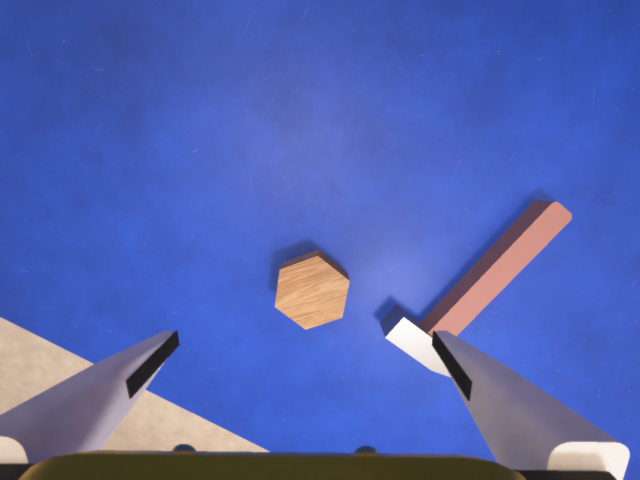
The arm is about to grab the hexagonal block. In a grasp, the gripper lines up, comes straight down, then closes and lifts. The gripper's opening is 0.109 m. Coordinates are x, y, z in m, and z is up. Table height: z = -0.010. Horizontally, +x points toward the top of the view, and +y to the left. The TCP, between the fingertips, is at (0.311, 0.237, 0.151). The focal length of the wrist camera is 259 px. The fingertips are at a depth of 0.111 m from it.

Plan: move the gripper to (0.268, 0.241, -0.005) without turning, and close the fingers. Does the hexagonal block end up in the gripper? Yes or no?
Yes
